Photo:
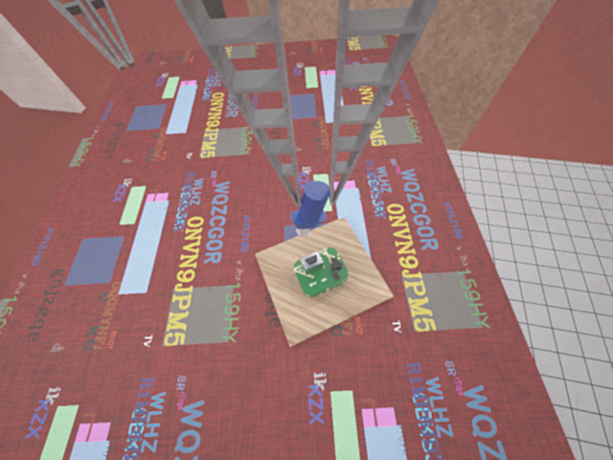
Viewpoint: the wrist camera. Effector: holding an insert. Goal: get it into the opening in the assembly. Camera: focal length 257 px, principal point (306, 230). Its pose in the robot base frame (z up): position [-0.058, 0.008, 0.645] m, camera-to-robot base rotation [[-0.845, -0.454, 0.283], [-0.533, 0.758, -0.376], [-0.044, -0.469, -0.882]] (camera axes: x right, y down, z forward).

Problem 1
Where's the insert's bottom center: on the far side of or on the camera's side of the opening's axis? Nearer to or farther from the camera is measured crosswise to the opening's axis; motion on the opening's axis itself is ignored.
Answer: Far side
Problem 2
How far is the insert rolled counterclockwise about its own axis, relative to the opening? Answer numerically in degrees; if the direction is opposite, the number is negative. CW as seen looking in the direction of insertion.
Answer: -15
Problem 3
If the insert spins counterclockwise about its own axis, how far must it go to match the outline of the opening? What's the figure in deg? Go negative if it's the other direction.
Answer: 15
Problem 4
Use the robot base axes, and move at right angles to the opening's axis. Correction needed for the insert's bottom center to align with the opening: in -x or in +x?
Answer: -x
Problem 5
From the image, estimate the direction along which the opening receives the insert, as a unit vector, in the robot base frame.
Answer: [0.00, 0.00, -1.00]
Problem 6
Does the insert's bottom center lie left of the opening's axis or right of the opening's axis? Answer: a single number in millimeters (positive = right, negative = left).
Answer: -4.8
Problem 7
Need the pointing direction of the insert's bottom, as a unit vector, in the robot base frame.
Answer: [0.19, 0.06, -0.98]
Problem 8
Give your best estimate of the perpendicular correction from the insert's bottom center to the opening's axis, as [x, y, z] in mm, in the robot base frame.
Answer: [-11.6, 7.3, 0.0]
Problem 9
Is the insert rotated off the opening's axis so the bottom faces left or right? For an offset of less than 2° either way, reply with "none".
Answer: Left
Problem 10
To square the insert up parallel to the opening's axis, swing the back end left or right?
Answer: Left
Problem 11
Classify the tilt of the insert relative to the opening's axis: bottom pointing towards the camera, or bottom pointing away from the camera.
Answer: Away
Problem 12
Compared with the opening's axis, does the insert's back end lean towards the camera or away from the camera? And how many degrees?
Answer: Towards, 4°
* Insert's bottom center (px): (302, 233)
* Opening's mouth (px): (311, 260)
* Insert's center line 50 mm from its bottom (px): (315, 197)
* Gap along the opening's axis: 23.7 mm
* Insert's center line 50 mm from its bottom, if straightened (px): (298, 193)
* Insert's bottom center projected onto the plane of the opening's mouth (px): (304, 246)
